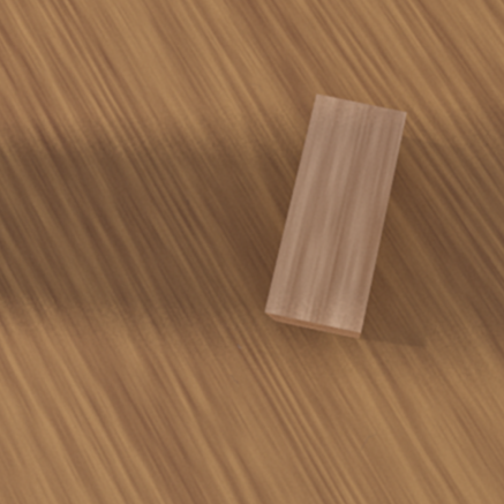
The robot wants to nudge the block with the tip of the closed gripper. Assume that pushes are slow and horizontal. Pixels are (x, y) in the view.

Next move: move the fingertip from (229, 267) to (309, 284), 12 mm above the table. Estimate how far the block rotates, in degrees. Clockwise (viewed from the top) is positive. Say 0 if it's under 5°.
-24
